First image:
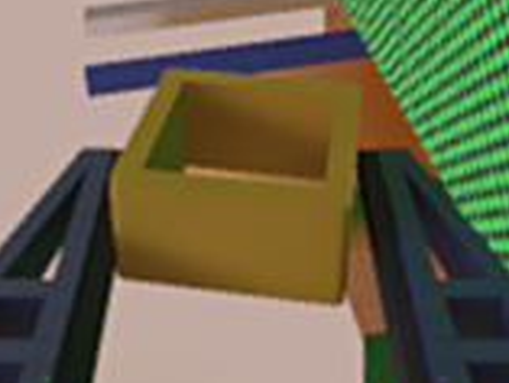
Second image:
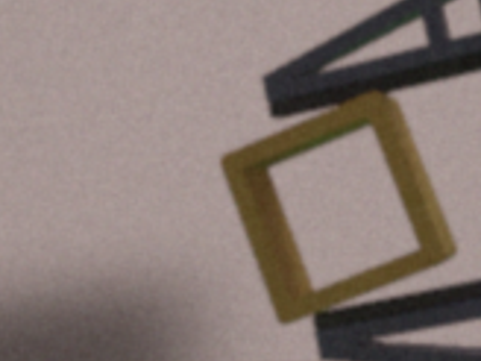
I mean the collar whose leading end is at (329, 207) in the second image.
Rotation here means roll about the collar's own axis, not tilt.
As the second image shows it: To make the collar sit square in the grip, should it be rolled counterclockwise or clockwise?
Clockwise
